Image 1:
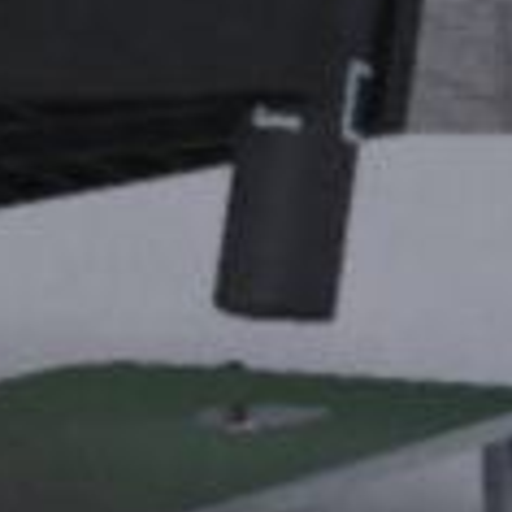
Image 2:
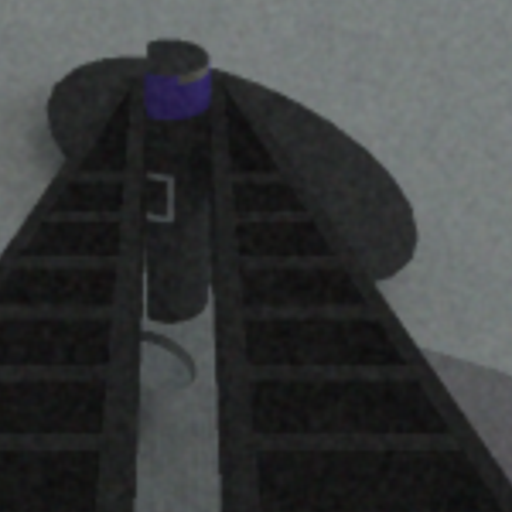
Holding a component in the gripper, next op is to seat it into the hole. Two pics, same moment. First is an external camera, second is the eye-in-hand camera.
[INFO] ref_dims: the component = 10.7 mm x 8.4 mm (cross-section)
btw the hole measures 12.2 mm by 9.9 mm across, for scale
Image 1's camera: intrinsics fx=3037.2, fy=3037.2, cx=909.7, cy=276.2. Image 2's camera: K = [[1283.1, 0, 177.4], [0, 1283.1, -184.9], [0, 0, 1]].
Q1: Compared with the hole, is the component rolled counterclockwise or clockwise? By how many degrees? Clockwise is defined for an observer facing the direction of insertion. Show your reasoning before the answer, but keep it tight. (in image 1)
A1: Across its bottom, its midline runs from (230, 315) to (317, 317)
Matched to the hole, that would run from (229, 315) to (318, 318)
So it's rolled about 2° clockwise
Answer: clockwise, 2°

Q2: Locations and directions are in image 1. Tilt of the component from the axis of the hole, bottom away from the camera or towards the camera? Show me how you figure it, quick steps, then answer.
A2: If it were straight, the component would be seen about 82° from end-on
It's seen about 97° from end-on
Its top leans 97 - 82 = 15° away from the camera, so its bottom points towards the camera
Answer: towards

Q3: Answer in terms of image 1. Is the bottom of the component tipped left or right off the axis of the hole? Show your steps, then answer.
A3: Bottom at (273, 316)
10 mm back along its center line: (289, 204)
If it were straight, that would be at (266, 202)
The difference has a component of 23.4 px right
At about 11.73 px/mm, that's 23.4 / 11.73 = 2.0 mm
Its top leans asin(2.0 / 10) = 12° that way, so its bottom points left
Answer: left
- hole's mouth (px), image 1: (260, 413)
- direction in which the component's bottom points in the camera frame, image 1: [-0.11, 0.98, -0.16]
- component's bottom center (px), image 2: (169, 301)
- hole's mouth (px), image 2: (155, 359)
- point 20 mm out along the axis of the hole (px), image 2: (203, 238)
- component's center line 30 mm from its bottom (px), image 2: (169, 106)
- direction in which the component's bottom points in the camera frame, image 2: [0.00, 0.97, 0.26]
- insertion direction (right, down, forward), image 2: [-0.33, 0.92, 0.22]
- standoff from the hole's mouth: 8.5 mm
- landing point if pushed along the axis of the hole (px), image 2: (150, 351)
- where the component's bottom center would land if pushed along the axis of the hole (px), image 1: (279, 412)

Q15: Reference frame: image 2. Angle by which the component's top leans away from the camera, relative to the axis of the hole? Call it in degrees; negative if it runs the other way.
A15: -6
